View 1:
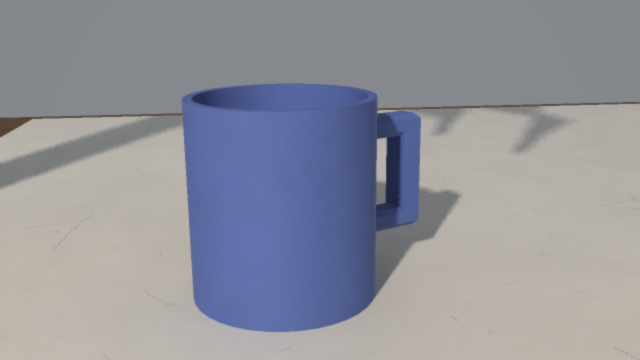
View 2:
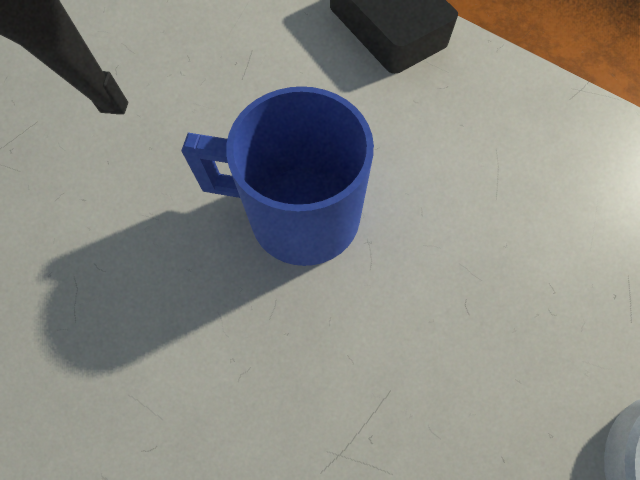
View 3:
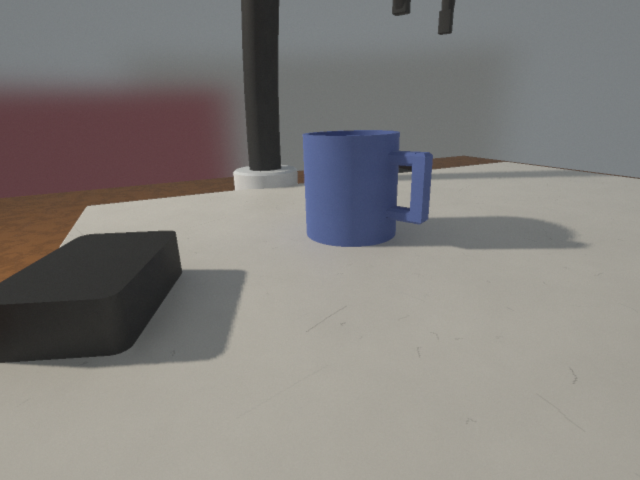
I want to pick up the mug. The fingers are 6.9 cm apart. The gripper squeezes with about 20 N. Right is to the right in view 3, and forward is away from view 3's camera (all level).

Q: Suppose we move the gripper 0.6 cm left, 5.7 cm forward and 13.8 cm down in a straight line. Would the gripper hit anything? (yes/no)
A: yes
